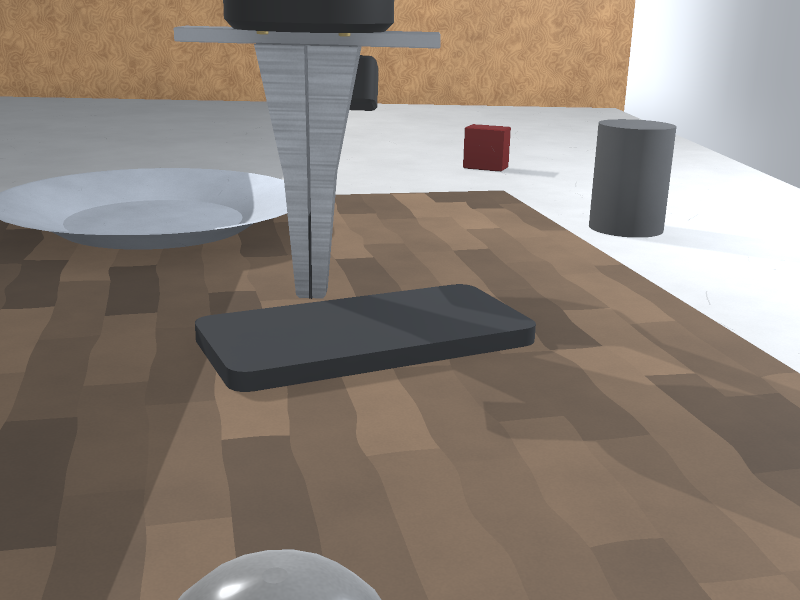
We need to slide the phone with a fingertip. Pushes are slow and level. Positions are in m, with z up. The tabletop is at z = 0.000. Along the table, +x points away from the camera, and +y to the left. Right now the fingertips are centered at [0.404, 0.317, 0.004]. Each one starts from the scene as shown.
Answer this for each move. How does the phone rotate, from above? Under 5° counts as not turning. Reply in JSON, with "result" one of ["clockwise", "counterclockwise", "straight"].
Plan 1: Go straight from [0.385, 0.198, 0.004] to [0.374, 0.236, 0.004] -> {"result": "straight"}
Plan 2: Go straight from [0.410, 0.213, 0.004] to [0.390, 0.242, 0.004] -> {"result": "straight"}
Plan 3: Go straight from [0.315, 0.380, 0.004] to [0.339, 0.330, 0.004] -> {"result": "straight"}
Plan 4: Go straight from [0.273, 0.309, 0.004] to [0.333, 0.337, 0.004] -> {"result": "clockwise"}
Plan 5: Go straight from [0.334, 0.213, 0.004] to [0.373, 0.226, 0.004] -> {"result": "counterclockwise"}
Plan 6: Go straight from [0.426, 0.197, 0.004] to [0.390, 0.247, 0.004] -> {"result": "straight"}
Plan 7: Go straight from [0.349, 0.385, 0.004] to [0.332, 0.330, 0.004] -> {"result": "counterclockwise"}
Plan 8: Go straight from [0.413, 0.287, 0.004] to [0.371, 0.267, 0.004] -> {"result": "clockwise"}
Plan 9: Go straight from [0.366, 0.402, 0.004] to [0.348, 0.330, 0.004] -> {"result": "counterclockwise"}
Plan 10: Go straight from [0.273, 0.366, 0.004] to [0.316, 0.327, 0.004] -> {"result": "straight"}
